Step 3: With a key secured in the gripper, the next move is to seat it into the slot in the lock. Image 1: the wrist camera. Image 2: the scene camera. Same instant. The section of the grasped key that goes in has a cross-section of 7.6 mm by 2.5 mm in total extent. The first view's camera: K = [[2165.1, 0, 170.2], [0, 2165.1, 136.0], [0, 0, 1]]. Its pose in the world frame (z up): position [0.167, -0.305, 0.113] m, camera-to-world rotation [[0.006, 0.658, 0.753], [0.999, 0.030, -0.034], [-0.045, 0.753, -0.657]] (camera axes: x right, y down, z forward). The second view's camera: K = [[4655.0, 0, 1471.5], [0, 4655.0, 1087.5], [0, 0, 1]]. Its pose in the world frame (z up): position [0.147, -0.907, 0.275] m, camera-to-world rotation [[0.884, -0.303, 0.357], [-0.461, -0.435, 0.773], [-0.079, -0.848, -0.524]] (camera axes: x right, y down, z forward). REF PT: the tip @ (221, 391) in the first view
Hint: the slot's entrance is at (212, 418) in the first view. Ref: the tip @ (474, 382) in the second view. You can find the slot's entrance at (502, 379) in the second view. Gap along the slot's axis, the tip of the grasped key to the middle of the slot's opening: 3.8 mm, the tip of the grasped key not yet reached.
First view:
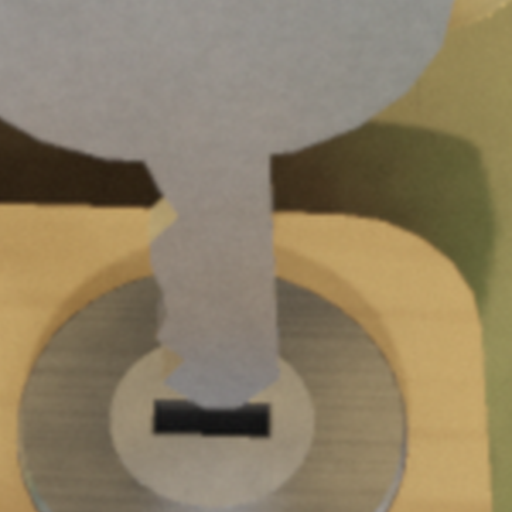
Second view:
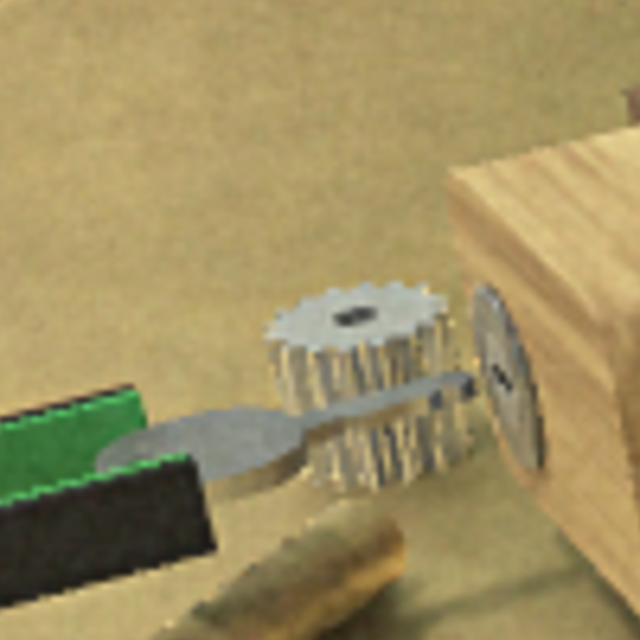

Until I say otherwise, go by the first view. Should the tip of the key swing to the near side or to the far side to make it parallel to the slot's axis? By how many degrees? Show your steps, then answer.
If it were straight, the key would be seen about 34° from end-on
It's seen about 35° from end-on
Its back end leans 35 - 34 = 1° to the far side, so its tip points to the near side
Answer: far side, 1 degree

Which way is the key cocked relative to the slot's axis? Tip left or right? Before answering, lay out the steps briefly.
Tip at (221, 391)
30 mm back along its center line: (195, 78)
If it were straight, that would be at (228, 78)
The difference has a component of 32.7 px left
At about 18.32 px/mm, that's 32.7 / 18.32 = 1.8 mm
Its back end leans asin(1.8 / 30) = 3° that way, so its tip points right
Answer: right
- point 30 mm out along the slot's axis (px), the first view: (216, 119)
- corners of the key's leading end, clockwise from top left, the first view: (204, 376), (238, 374), (239, 406), (204, 408)
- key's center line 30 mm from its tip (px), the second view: (265, 441)
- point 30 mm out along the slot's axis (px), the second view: (291, 434)
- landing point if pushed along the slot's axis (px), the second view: (501, 375)
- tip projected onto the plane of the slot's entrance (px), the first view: (220, 424)

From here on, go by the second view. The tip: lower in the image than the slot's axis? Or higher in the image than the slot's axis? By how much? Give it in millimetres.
higher, 0.6 mm
